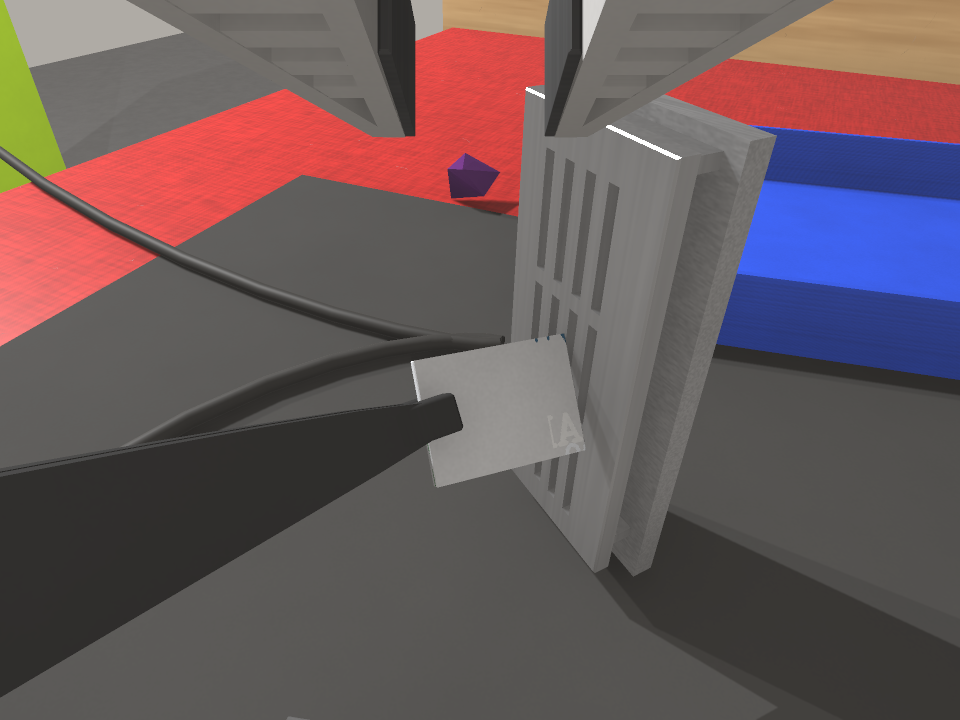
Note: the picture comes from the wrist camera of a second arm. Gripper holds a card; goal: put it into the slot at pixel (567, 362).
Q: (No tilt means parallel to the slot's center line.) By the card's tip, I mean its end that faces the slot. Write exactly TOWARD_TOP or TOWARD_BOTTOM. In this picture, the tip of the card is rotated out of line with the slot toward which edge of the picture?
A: TOWARD_BOTTOM
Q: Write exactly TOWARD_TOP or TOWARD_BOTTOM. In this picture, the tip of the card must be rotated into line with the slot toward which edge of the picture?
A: TOWARD_TOP
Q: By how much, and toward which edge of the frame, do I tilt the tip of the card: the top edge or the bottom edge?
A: 6.7° toward the top edge
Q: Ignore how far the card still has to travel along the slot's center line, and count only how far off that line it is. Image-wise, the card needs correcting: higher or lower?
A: Higher
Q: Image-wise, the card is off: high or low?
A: Low
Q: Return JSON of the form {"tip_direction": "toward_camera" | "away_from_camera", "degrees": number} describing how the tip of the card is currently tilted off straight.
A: {"tip_direction": "toward_camera", "degrees": 3.2}
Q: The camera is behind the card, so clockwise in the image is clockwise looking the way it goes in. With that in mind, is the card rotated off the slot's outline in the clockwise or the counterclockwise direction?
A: It's rotated off in the counterclockwise direction.
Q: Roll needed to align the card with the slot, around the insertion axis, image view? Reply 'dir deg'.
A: cw 38.0
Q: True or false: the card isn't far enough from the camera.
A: True
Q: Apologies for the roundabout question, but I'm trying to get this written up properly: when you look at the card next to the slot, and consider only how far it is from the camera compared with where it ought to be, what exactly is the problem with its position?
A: It's too close to the camera
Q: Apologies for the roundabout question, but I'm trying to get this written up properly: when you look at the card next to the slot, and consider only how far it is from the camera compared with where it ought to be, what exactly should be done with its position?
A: Move it farther from the camera
